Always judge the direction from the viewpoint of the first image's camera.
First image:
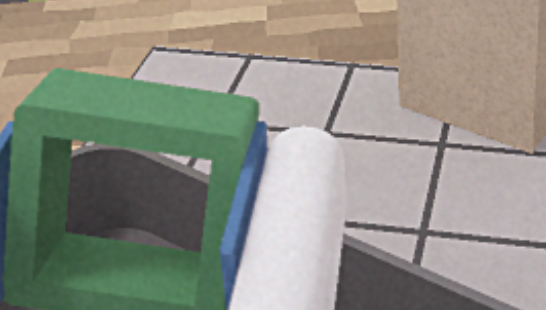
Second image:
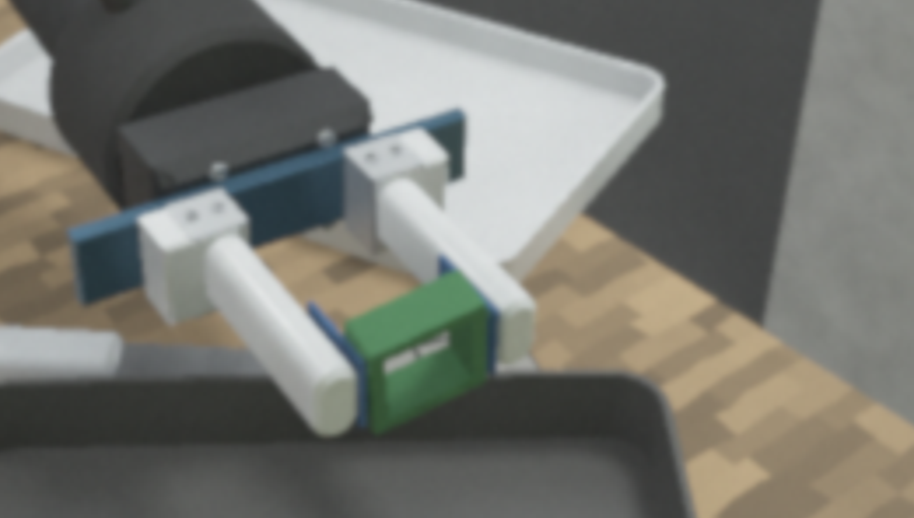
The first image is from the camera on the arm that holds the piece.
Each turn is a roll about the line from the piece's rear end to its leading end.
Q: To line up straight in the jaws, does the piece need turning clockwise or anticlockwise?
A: Anticlockwise
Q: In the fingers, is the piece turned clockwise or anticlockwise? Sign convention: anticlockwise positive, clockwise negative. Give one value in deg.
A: -9
